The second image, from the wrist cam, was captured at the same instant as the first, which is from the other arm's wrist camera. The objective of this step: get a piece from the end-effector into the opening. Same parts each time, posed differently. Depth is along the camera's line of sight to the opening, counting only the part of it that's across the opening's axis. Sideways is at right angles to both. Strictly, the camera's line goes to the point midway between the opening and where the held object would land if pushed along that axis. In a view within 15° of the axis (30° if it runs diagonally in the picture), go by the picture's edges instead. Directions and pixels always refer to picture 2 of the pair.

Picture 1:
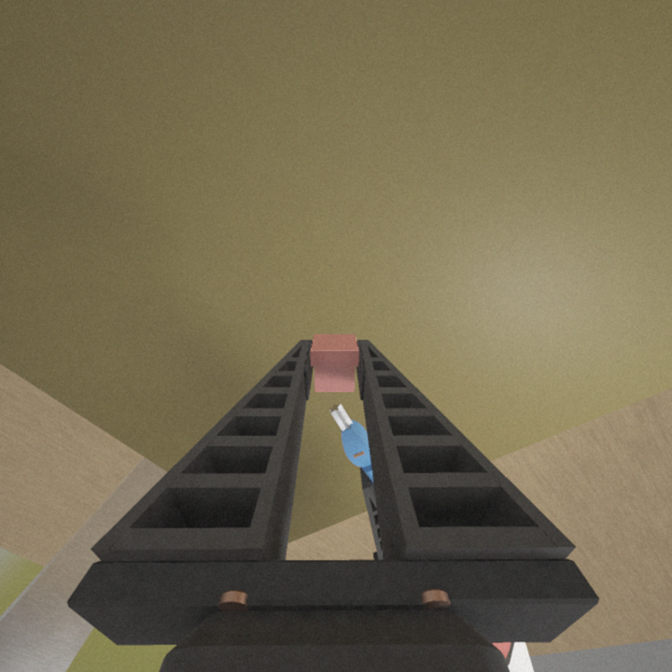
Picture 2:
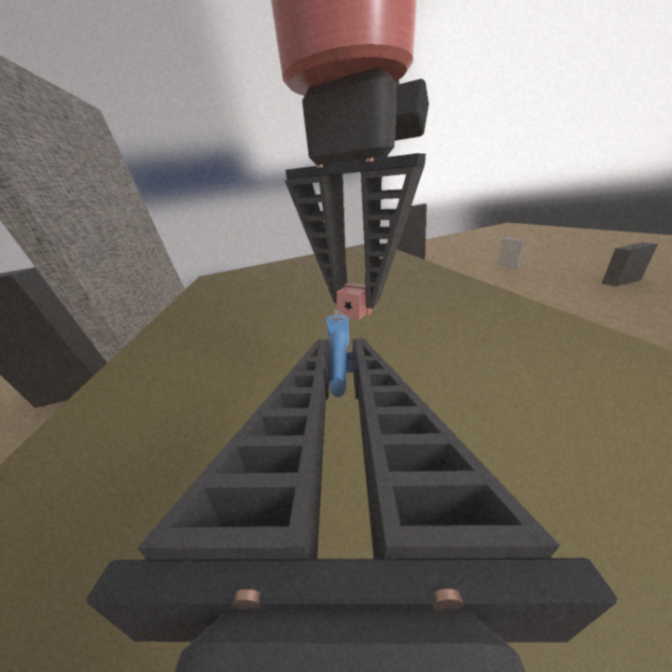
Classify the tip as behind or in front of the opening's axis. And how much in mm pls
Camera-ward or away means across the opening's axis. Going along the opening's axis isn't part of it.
0.0 mm
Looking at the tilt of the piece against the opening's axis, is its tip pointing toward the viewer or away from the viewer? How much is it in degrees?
21.9° away
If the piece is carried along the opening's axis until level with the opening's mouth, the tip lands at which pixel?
(348, 305)
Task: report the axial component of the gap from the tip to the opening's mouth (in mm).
17.2

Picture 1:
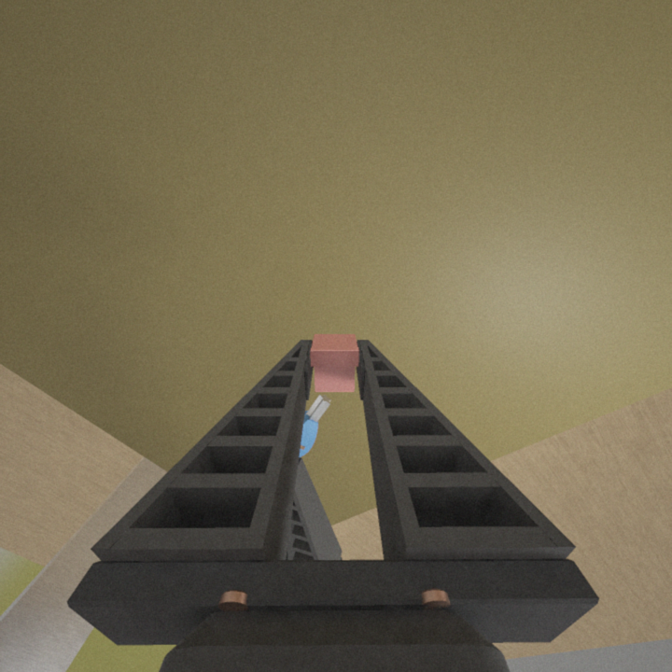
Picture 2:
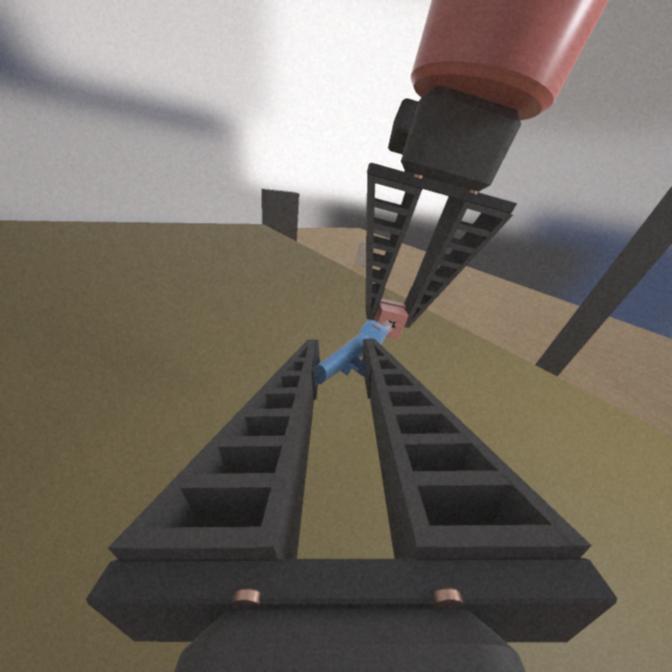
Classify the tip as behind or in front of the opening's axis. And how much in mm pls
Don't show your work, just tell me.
5.3 mm in front
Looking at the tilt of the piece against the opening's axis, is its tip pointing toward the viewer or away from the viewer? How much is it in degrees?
21.4° away
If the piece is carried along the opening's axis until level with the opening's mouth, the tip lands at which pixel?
(386, 320)
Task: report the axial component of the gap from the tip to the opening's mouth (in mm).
9.0

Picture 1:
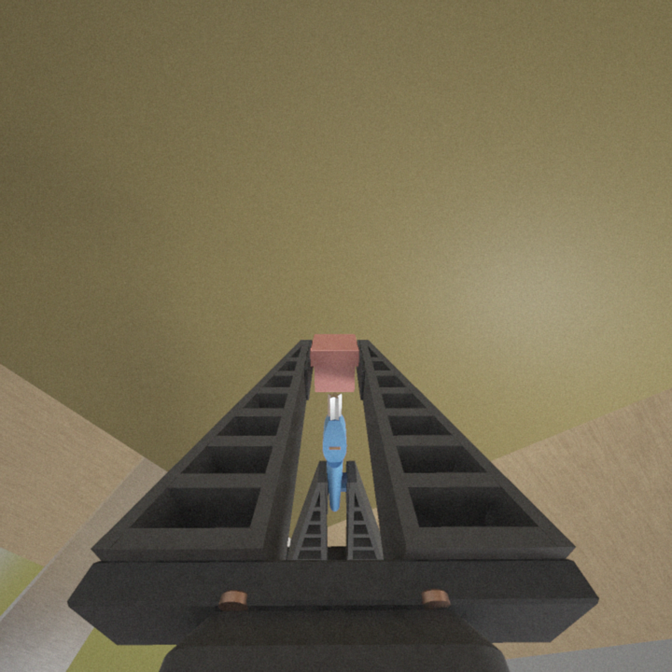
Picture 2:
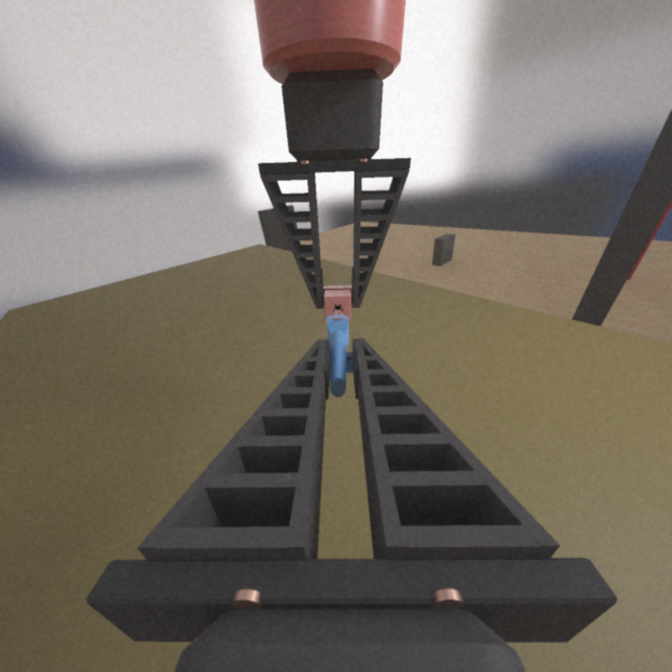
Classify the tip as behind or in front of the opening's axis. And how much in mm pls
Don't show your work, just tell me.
0.1 mm in front
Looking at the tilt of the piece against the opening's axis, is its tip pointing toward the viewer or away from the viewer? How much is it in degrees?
0.0°
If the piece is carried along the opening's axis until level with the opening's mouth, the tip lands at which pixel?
(337, 308)
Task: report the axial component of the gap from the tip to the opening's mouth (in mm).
8.7

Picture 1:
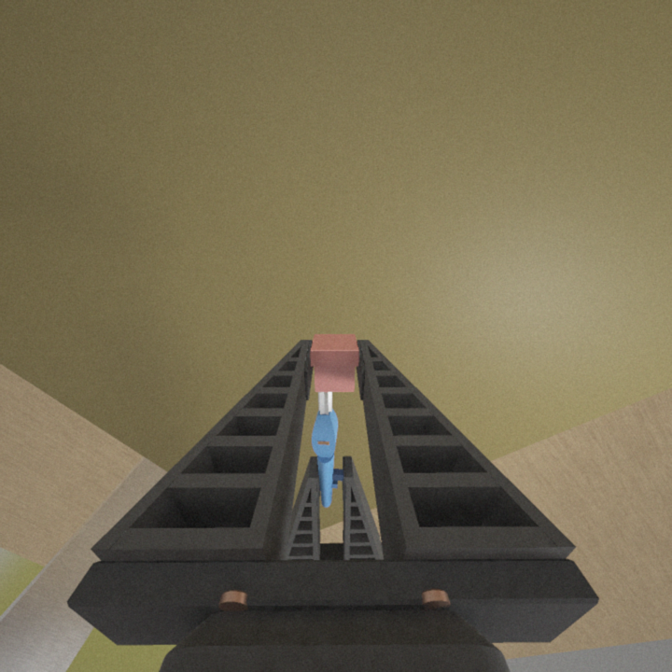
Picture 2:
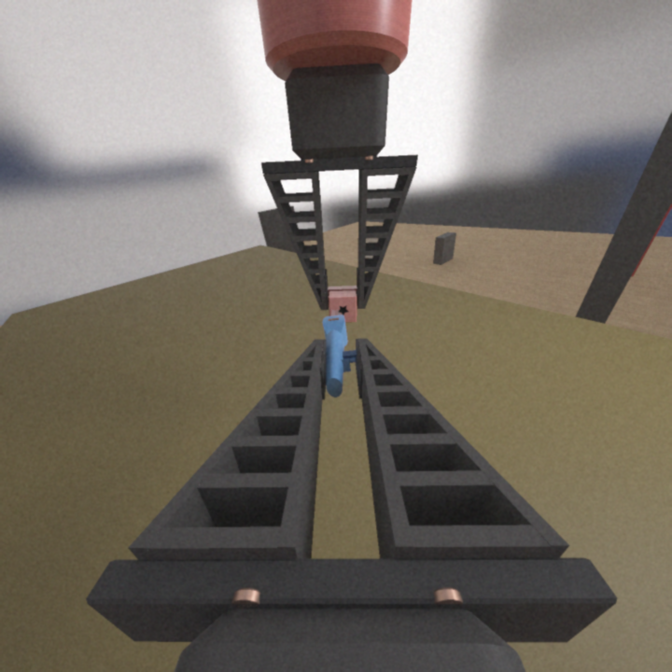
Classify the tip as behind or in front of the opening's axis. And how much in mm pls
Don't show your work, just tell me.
0.2 mm behind
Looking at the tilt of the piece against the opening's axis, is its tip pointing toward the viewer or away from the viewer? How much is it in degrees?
0.0°
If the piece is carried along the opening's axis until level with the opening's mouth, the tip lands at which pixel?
(335, 310)
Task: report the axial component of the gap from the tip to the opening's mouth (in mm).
5.1

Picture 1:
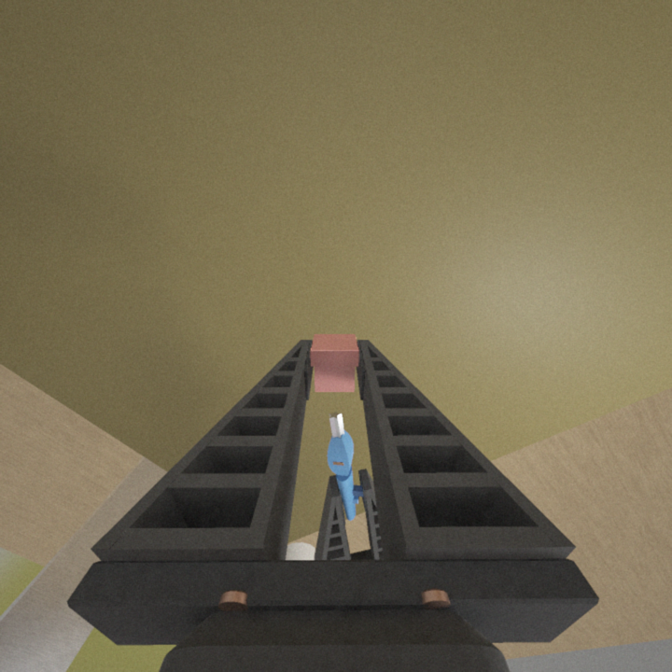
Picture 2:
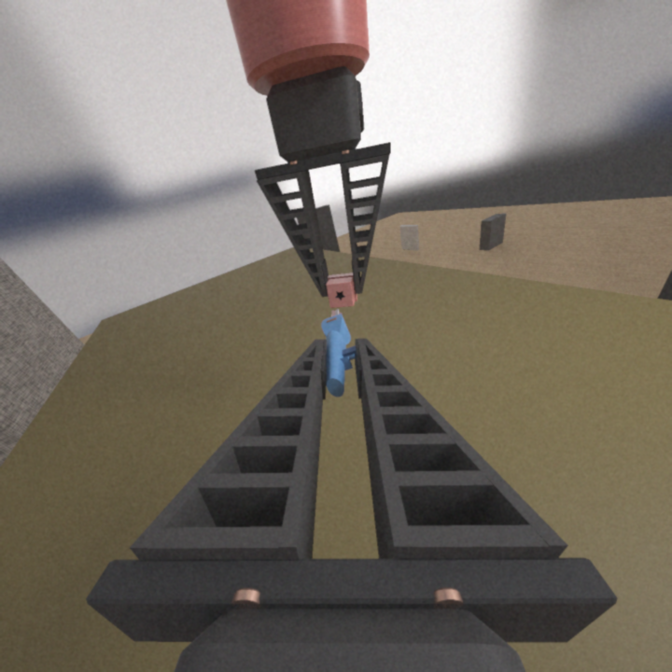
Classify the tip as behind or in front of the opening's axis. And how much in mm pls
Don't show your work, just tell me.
4.3 mm behind
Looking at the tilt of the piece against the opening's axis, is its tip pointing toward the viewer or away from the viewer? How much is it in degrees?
3.6° away
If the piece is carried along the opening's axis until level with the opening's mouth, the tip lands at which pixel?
(340, 301)
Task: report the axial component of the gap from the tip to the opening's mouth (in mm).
25.8
